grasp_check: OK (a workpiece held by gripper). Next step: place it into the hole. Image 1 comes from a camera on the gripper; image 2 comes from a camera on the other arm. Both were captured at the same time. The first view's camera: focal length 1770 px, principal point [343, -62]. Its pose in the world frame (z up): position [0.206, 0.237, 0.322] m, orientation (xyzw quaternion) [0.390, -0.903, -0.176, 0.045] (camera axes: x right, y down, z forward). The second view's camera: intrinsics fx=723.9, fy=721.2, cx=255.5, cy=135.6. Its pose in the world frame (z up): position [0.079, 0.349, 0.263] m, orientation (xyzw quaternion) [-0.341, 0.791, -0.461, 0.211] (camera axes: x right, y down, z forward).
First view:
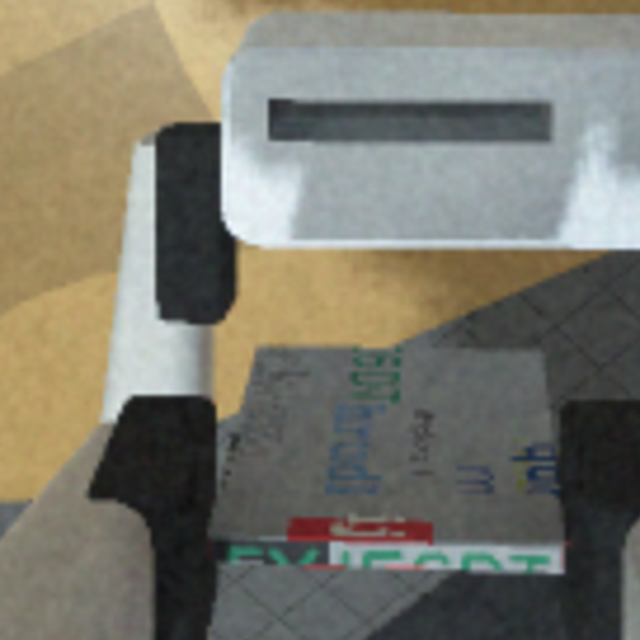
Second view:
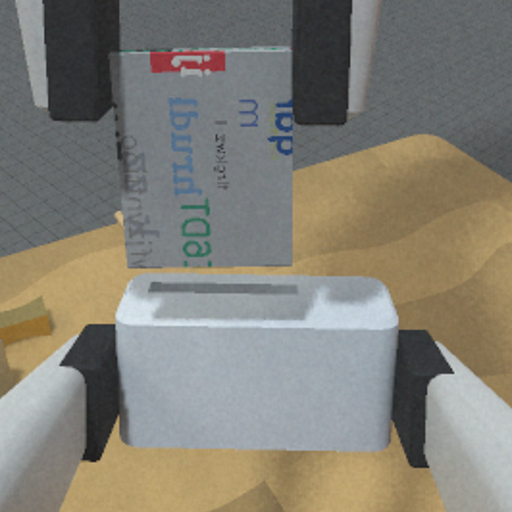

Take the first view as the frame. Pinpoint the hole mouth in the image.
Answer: [410, 121]

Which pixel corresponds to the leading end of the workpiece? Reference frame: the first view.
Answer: [398, 358]

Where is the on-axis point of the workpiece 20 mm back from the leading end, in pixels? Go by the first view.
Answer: [390, 470]

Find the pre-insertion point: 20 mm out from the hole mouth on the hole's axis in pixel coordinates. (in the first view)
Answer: [413, 172]

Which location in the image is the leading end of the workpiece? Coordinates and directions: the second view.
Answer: [210, 264]

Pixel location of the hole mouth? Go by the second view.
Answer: [223, 288]

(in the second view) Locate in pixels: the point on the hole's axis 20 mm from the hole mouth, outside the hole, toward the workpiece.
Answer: [224, 179]

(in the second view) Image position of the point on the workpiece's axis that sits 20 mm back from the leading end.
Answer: [204, 135]

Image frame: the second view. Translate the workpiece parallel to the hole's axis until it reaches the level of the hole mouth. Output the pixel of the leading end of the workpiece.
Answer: [210, 340]

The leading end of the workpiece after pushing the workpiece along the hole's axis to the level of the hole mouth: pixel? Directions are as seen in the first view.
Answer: [398, 313]

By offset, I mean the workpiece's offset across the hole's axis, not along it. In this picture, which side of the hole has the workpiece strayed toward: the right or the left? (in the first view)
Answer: It has strayed toward the left.

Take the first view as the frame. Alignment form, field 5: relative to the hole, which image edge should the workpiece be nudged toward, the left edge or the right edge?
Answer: Right edge

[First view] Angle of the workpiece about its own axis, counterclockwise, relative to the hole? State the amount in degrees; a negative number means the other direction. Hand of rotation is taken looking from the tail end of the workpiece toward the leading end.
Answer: 0.0

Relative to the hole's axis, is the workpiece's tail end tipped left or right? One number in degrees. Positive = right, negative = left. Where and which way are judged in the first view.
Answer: -2.0

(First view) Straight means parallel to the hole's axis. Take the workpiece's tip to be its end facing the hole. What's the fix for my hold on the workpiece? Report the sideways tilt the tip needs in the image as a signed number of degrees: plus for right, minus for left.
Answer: -2.0°

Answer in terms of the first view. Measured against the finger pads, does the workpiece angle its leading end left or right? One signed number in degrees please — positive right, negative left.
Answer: 1.9

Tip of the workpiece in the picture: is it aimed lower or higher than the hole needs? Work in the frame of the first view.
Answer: higher

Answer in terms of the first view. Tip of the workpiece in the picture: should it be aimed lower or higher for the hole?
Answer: lower

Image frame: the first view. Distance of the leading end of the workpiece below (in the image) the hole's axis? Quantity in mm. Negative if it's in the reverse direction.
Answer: 17.8

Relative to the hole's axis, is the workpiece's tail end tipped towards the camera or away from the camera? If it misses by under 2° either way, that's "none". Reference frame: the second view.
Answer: towards

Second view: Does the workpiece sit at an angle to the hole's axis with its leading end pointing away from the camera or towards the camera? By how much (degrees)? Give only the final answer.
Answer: 4.4° away
